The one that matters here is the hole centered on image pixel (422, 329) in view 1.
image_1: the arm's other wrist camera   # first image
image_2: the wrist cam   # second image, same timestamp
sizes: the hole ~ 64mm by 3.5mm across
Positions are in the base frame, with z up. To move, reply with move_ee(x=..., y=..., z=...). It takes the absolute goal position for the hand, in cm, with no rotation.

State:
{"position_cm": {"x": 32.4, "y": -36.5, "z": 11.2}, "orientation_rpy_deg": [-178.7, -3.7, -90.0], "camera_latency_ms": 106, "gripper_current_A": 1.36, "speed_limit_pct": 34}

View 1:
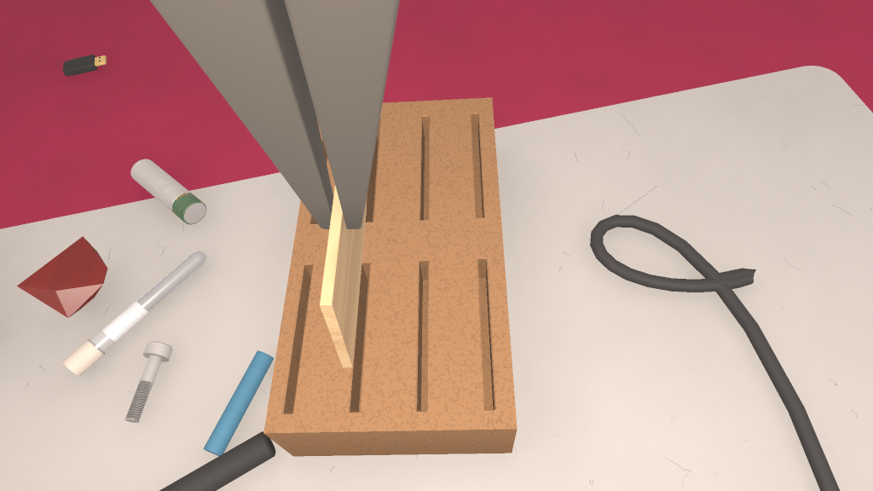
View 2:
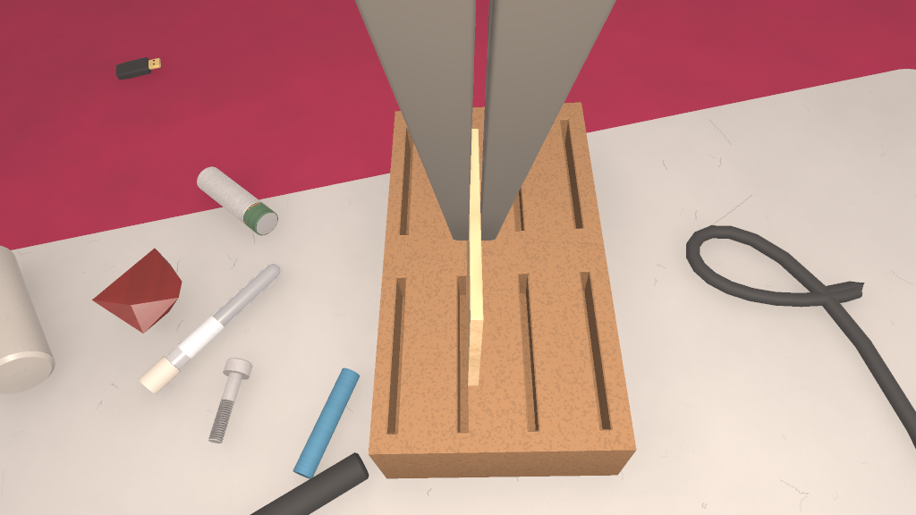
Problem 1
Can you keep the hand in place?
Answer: move_ee(x=32.4, y=-36.5, z=11.2)
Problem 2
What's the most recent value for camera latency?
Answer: 106 ms
